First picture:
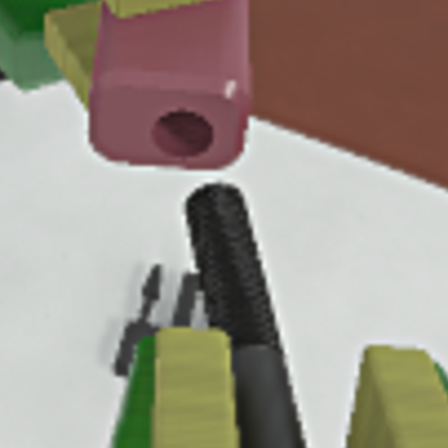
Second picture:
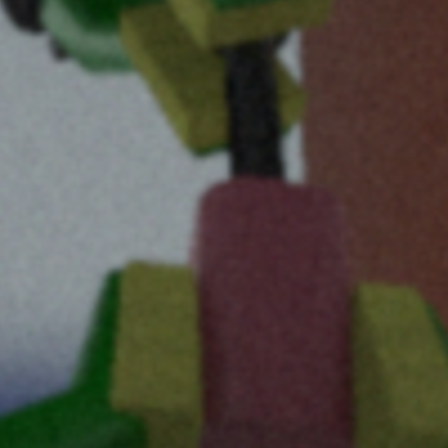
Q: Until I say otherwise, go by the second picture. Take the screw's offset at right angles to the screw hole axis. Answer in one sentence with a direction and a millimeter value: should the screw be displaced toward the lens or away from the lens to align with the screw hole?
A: It should be displaced 4.3 mm toward the lens.
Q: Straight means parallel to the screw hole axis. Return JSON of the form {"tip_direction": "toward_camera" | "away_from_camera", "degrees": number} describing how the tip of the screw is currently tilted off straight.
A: {"tip_direction": "toward_camera", "degrees": 10}
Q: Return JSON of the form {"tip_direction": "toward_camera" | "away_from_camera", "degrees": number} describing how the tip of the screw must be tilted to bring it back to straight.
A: {"tip_direction": "away_from_camera", "degrees": 10}
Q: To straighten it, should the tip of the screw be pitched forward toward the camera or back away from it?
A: The tip should be pitched back away from the camera.
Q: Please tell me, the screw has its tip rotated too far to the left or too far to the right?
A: Too far to the right.
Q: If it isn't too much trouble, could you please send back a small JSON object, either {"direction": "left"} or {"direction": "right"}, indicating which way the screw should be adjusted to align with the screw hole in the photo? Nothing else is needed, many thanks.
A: {"direction": "right"}
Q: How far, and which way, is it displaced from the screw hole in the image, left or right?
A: 0.9 mm left
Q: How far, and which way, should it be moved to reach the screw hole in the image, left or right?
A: 0.9 mm right
